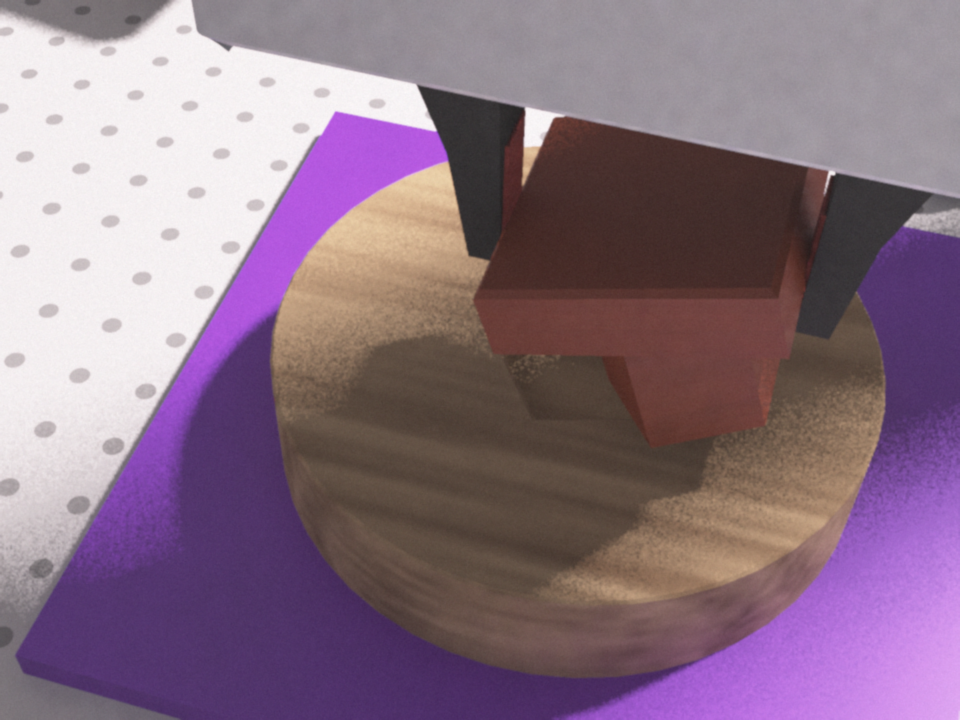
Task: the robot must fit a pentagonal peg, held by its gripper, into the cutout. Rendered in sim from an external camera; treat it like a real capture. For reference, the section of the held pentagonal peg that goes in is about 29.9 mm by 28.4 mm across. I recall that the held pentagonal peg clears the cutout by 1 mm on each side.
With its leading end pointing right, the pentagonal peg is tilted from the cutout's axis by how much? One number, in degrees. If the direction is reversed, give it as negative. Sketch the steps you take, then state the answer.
Leading end at (699, 387)
30 mm back along its center line: (665, 251)
If it were straight, that would be at (727, 258)
The difference has a component of 61.8 px left
At about 6.64 px/mm, that's 61.8 / 6.64 = 9.3 mm
Its top leans asin(9.3 / 30) = 18° that way, so its leading end points right
Answer: 18

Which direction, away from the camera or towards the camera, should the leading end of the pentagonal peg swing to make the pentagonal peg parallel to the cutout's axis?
Away

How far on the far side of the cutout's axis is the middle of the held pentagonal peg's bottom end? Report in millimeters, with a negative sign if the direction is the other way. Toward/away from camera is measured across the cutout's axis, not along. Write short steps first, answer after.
Leading end at (699, 387), cutout at (588, 355)
Gap along the axis ≈ 6.6 mm
Pushed straight in, it lands at (694, 412)
Its miss has a component of 38.4 px towards the camera
Scale that way ≈ 4.31 px/mm
Offset = 38.4 / 4.31 = 8.9 mm
Answer: -8.9

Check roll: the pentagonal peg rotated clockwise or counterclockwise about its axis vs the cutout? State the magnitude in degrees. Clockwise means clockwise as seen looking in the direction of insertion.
Clockwise, 1°
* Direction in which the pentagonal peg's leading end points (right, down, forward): [0.28, 0.71, 0.65]
